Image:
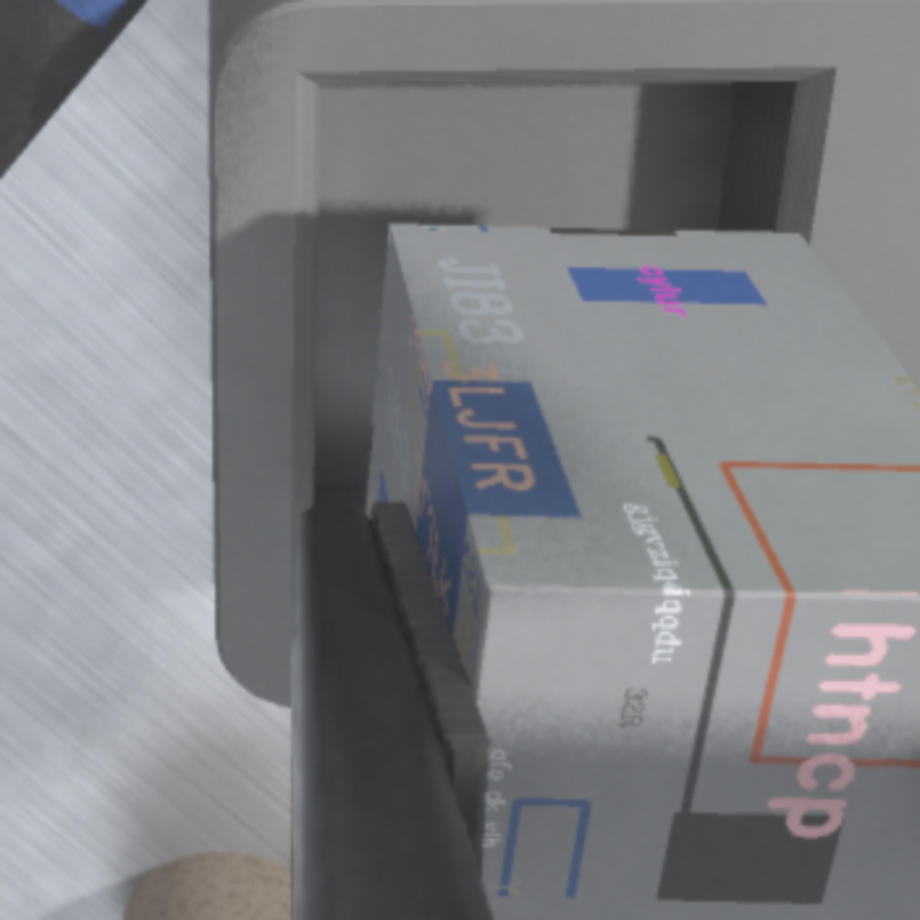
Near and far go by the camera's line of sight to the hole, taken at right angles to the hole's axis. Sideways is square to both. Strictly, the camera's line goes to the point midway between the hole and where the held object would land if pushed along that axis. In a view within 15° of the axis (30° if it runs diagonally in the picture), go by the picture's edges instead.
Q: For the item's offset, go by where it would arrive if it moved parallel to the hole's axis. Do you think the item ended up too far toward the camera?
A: No
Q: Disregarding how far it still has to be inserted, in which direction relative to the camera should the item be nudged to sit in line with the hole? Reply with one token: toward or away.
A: toward
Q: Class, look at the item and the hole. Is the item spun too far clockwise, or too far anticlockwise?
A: clockwise
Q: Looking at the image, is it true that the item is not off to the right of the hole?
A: Yes
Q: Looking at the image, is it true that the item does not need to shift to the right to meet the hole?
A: No
